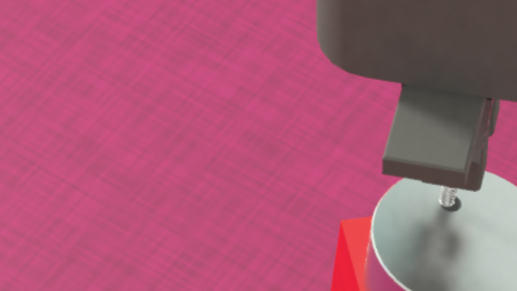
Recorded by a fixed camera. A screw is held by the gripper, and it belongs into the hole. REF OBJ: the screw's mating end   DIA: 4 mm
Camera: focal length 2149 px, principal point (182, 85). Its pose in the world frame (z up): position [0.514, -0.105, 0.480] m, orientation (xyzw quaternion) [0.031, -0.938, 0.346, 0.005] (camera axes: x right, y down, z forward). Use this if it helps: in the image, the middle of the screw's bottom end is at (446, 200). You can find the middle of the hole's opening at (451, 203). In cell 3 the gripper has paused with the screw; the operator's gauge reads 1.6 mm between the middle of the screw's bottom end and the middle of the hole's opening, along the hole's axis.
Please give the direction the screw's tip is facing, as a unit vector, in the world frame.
[0.00, 0.00, -1.00]
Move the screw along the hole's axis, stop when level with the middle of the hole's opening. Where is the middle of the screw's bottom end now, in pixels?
(446, 204)
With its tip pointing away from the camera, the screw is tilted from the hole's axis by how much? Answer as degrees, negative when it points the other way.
0.0
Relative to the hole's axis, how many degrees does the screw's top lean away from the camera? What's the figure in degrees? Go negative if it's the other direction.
0.0
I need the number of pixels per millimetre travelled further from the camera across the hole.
3.2
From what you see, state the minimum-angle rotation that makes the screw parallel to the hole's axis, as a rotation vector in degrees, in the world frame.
[0, 0, 0]
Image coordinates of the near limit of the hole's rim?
(449, 211)
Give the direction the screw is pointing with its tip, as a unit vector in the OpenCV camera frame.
[-0.03, 0.65, 0.76]
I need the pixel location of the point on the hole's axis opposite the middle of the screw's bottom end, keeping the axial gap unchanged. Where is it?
(451, 199)
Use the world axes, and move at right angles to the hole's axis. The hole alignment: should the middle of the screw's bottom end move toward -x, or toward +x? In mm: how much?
1.2 mm -x
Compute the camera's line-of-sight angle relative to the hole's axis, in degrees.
38.2
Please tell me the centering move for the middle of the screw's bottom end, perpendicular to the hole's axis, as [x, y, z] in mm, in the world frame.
[-1.2, -0.4, 0.0]
